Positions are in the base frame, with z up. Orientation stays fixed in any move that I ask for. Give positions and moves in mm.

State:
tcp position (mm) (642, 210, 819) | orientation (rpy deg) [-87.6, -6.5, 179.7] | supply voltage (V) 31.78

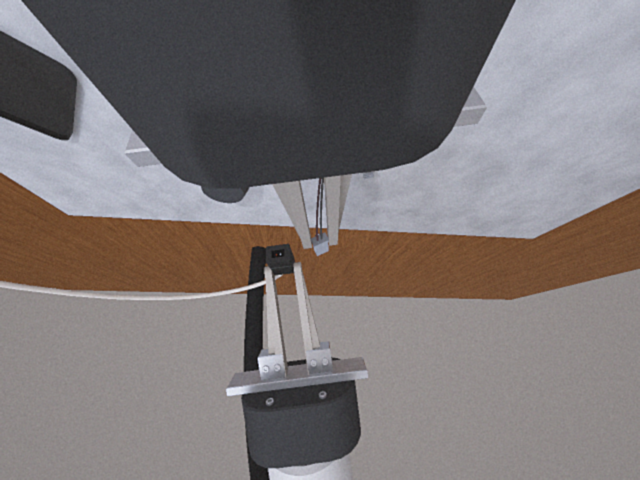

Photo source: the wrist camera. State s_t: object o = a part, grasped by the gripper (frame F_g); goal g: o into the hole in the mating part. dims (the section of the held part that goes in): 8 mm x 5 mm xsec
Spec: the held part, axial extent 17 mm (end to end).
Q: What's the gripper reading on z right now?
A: 819

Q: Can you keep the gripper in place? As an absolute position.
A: (642, 210, 819)
